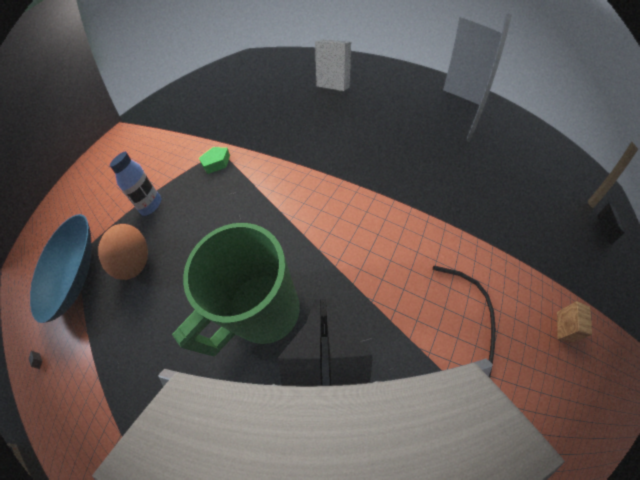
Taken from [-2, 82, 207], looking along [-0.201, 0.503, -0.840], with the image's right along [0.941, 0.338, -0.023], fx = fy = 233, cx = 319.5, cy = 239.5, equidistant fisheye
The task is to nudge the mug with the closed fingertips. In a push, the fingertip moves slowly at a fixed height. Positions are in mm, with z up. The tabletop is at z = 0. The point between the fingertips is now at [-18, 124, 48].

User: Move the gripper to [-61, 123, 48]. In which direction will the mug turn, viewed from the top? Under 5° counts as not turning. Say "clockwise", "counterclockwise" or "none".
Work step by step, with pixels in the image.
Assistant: The push goes from [323, 308] to [268, 290].
In the image, it goes mostly left.
The center of mass is at [246, 300]. Projected to the push's height, it's at [242, 295].
The push's line passes above the center of mass.
Pushing left, above the center of mass, turns it counterclockwise.
Answer: counterclockwise

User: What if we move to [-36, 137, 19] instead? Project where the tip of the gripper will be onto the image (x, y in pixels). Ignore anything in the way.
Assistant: [309, 297]

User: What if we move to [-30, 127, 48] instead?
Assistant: [309, 299]

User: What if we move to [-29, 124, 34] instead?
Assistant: [310, 309]

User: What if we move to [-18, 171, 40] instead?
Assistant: [343, 257]
